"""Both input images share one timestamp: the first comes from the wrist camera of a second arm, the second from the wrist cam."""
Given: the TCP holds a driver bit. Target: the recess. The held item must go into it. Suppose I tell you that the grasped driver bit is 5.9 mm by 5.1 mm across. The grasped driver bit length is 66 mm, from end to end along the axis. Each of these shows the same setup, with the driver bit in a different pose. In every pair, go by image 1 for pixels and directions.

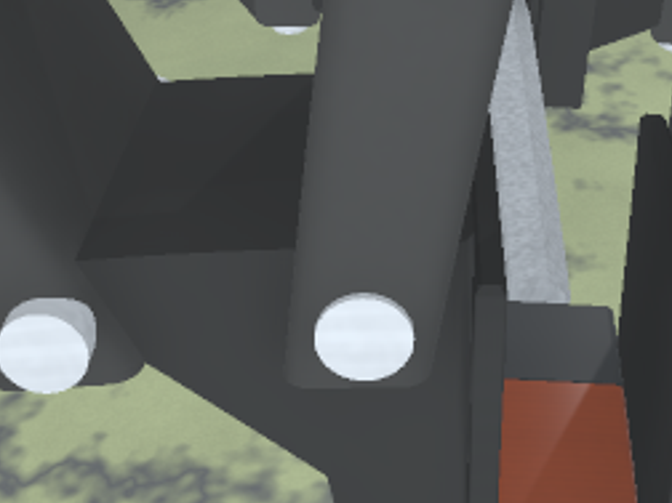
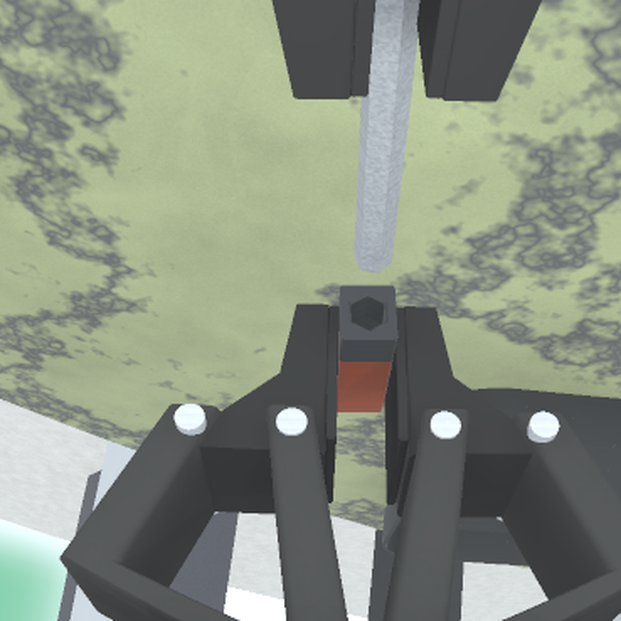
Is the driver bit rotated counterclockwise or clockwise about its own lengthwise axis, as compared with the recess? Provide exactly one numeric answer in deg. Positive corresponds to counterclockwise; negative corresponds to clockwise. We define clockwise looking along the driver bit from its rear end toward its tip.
15.5
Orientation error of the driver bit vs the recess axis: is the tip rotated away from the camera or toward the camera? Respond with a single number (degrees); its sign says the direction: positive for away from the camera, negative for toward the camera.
1.7
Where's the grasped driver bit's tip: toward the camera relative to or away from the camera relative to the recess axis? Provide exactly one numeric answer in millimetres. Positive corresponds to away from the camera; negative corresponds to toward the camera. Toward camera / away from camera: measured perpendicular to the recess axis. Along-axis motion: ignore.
4

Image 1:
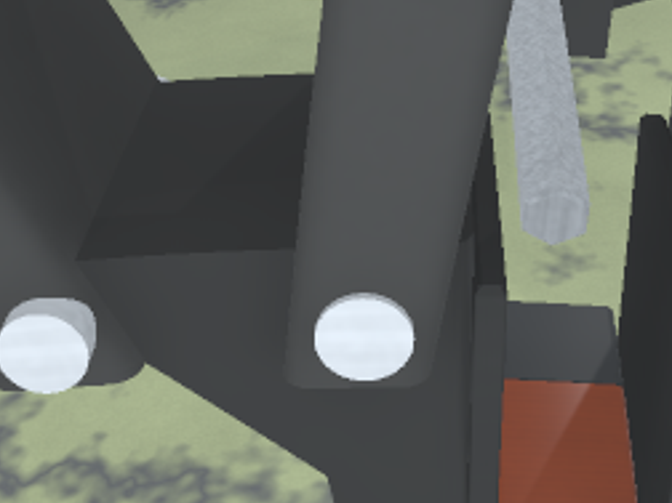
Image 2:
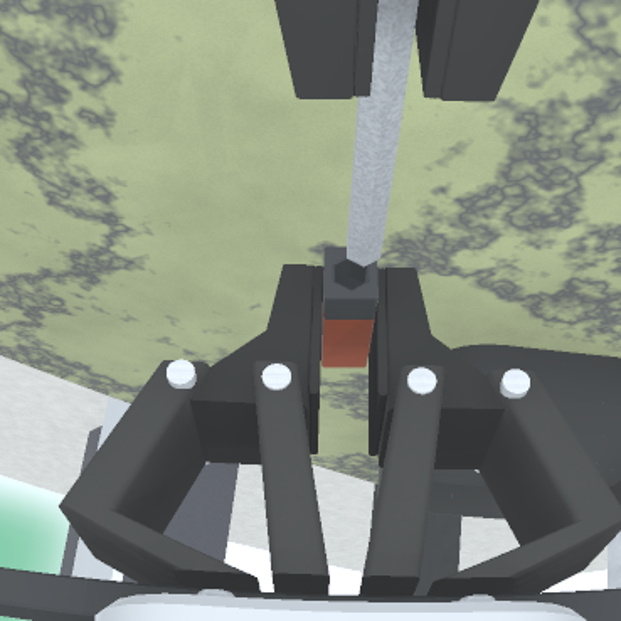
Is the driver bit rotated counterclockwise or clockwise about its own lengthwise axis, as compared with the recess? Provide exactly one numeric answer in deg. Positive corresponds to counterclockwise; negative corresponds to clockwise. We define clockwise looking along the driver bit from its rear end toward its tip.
0.0
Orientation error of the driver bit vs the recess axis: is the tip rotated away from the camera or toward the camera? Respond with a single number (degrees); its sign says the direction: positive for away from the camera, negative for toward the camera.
0.0
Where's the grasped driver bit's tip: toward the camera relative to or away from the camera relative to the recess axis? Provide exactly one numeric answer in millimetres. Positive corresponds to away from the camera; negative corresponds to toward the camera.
-3

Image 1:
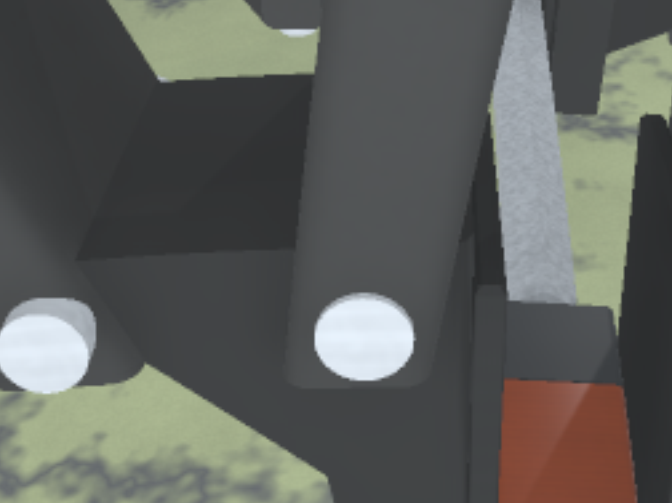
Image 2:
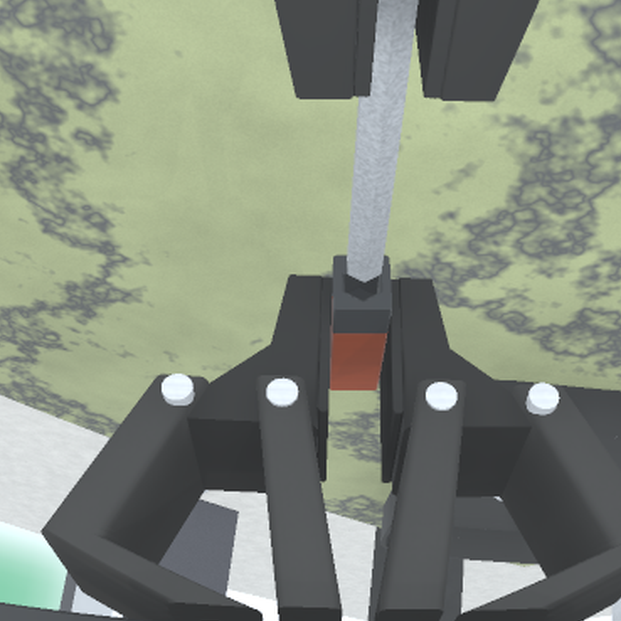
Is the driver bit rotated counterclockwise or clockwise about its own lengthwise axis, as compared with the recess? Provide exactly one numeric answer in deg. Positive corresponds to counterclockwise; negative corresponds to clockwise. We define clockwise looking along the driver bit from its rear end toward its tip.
0.0
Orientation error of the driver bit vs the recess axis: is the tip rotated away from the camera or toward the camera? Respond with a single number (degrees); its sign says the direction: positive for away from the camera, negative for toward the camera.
0.0
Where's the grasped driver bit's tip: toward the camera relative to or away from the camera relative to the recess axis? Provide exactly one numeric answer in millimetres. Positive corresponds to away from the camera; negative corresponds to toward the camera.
0

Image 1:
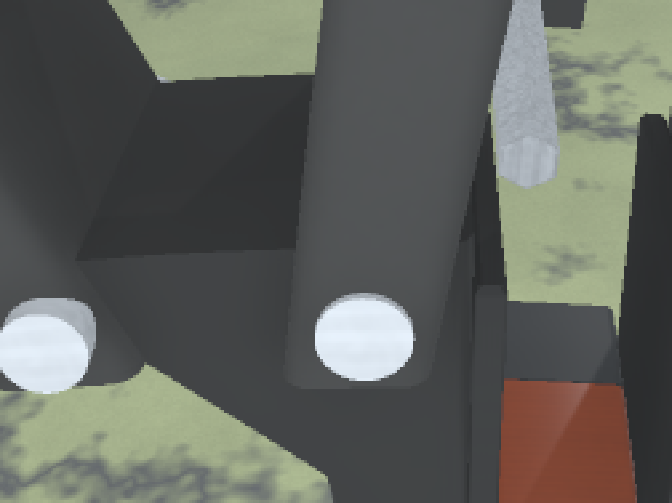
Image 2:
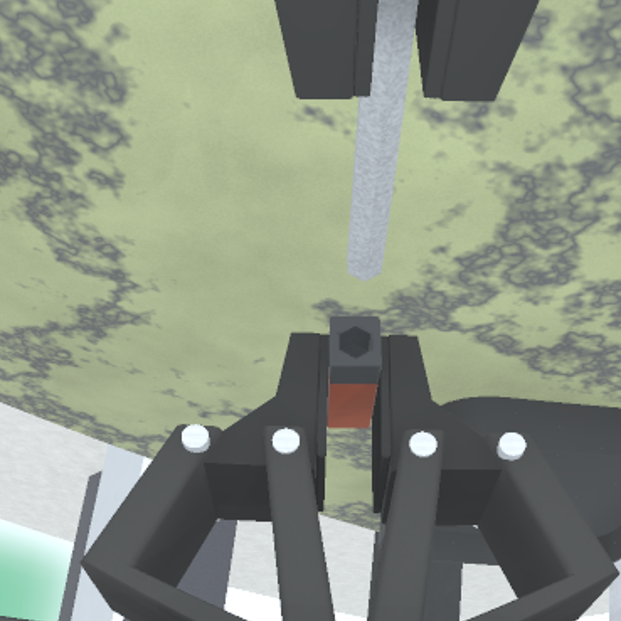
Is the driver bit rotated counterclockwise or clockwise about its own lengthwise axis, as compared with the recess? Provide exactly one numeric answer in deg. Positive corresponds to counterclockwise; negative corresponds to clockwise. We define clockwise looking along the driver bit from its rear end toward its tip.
0.0
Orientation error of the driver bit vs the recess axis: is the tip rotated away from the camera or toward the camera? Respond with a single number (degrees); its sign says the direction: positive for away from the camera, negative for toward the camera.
0.0
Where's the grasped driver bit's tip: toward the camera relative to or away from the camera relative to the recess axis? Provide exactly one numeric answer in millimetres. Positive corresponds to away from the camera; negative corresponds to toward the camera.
0

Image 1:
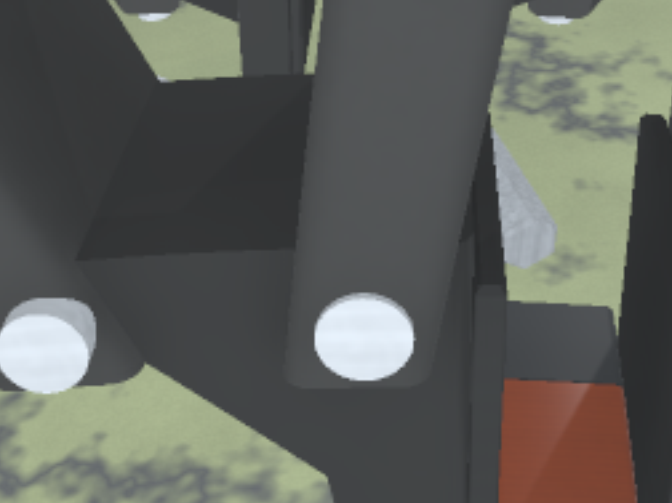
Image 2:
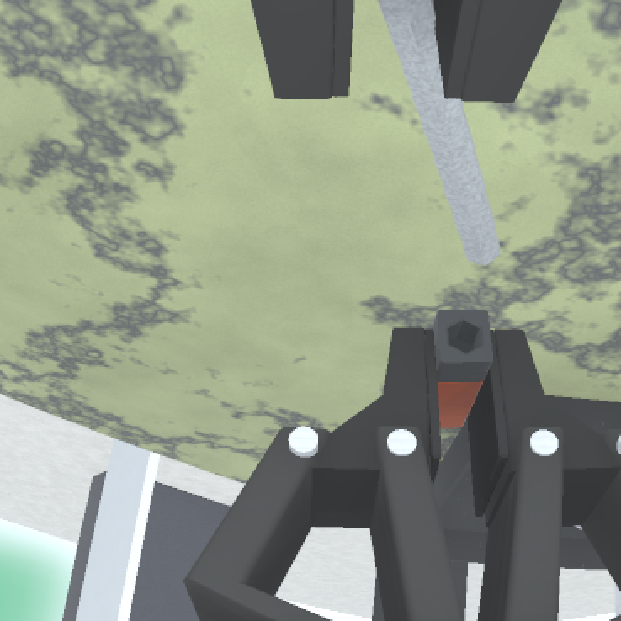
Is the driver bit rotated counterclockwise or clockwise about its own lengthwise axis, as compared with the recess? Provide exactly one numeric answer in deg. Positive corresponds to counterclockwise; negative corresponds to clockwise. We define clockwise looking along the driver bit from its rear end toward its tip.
0.0
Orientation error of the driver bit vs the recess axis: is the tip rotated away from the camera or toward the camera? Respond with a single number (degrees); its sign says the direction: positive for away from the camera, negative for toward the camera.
4.4
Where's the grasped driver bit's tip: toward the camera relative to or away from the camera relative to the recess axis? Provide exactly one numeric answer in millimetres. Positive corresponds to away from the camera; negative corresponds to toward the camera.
5

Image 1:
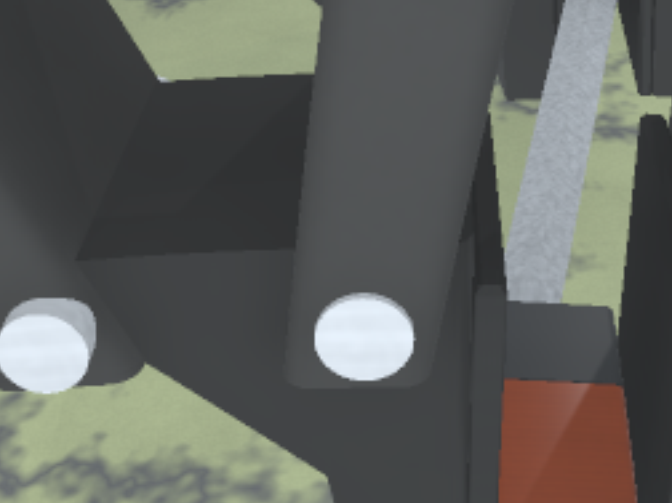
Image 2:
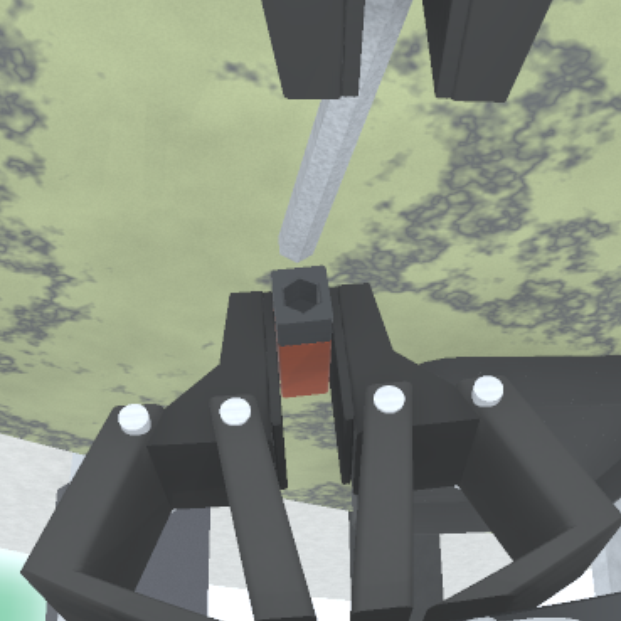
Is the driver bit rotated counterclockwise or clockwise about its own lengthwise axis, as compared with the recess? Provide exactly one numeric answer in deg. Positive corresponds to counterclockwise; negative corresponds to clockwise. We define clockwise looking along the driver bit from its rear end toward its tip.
-0.2
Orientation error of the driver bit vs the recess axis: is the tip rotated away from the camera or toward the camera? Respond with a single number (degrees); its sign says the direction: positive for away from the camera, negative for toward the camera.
2.3
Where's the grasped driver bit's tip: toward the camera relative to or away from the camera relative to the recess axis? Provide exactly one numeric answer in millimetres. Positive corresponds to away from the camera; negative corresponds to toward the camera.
3
